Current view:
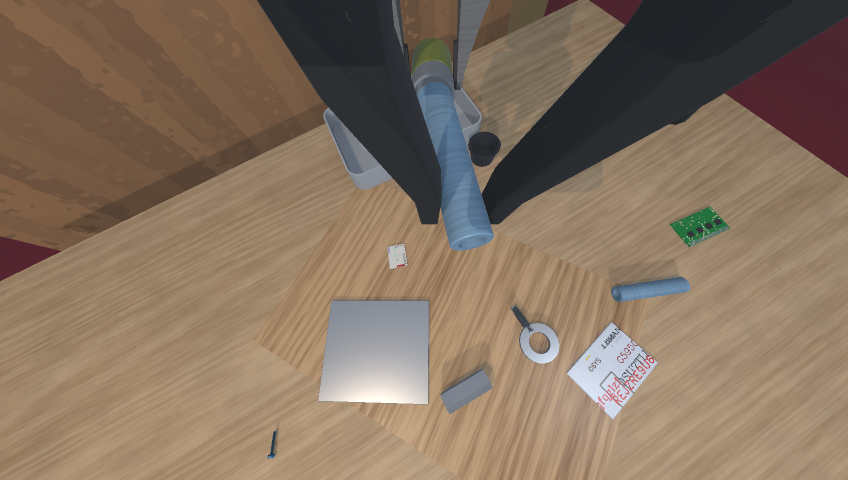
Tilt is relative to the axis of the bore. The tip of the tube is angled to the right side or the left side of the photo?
It is angled to the left side.
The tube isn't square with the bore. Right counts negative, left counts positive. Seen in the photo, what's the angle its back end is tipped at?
-10°
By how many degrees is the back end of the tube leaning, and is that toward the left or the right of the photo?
10°, toward the right.
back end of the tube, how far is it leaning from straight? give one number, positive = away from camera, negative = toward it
+13°
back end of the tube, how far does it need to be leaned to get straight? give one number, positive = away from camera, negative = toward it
-13°
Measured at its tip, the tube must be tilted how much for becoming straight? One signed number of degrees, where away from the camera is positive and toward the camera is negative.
+13°
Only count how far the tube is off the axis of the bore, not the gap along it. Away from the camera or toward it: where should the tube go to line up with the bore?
Away from it
